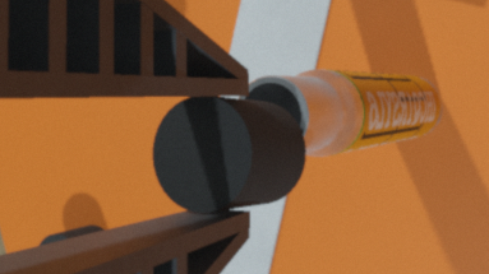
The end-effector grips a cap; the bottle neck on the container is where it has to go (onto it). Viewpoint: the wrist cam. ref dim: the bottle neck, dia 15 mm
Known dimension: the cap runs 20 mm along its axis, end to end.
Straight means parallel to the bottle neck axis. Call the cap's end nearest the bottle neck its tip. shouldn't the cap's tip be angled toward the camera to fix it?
no
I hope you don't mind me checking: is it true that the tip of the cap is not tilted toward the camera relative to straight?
No
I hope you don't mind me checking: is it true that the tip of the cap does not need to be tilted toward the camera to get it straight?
Yes
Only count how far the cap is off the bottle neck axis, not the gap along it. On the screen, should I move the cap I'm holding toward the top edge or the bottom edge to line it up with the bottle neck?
top
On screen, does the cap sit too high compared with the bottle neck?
No
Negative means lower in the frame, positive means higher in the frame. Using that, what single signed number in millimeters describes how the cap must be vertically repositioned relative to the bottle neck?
+6 mm
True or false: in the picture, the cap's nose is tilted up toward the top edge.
False
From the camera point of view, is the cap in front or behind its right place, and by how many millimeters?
Behind, 2 mm
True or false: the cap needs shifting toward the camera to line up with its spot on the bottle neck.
True
